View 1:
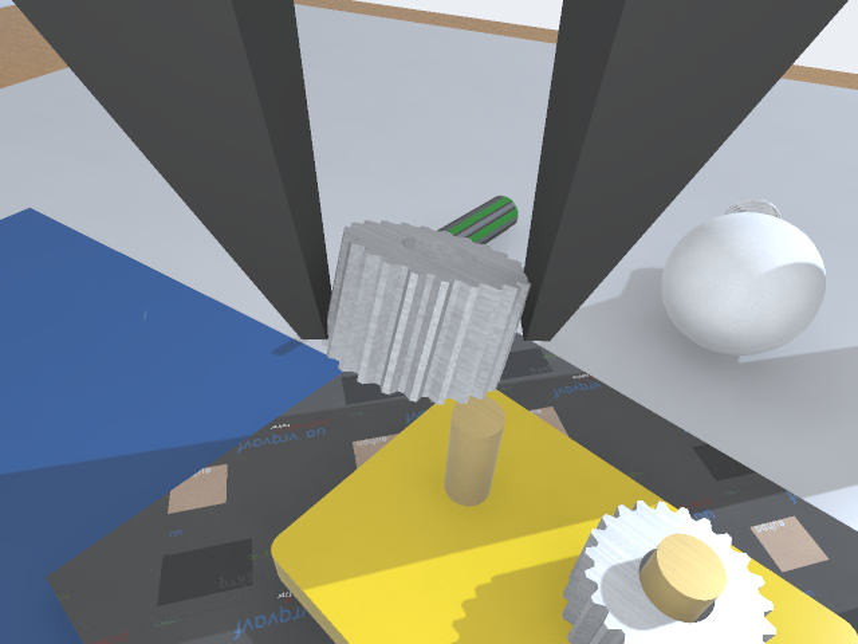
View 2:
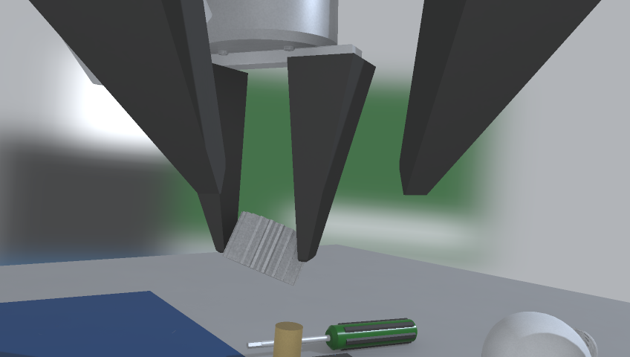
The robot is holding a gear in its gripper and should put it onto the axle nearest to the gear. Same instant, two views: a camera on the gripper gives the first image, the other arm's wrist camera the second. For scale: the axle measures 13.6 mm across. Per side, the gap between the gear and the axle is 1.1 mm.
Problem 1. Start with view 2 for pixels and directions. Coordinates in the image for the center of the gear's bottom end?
(258, 271)

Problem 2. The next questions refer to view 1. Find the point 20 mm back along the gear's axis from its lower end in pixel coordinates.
(435, 268)

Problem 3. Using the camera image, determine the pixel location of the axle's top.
(478, 415)

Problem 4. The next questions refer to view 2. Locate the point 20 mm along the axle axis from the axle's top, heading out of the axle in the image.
(292, 285)

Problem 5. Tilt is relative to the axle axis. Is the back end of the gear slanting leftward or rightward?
It slants rightward.

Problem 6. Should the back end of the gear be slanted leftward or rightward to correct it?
It should be slanted leftward.

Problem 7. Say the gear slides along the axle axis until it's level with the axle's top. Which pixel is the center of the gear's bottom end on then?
(254, 321)

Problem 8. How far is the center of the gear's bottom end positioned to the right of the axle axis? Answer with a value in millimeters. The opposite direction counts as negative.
-17

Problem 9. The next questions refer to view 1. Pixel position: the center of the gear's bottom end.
(412, 354)

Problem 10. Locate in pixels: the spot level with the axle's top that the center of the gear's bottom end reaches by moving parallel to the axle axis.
(410, 425)

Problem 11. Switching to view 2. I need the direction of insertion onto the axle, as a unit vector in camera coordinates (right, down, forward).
[-0.08, 1.00, -0.01]

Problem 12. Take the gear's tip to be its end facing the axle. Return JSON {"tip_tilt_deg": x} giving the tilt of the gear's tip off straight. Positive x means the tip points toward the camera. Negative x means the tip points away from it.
{"tip_tilt_deg": 12}

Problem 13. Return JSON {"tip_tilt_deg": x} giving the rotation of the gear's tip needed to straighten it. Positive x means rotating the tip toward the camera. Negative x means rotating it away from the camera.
{"tip_tilt_deg": -12}

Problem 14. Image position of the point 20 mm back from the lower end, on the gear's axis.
(274, 233)

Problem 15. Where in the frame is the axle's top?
(289, 326)

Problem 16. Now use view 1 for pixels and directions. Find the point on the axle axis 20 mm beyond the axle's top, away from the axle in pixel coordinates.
(487, 360)

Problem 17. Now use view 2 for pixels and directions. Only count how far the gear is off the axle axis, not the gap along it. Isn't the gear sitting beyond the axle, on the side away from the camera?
Yes

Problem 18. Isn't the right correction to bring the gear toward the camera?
Yes
